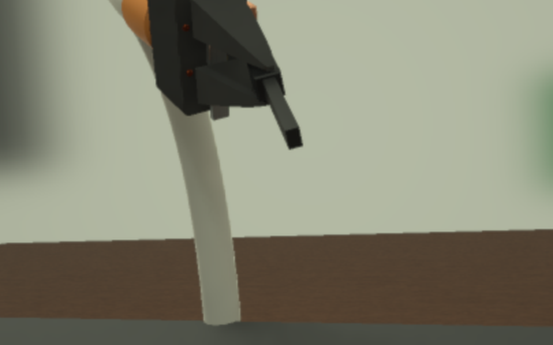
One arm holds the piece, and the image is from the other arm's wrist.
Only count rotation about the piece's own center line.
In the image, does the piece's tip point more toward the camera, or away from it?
toward
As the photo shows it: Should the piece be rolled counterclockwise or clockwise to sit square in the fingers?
clockwise
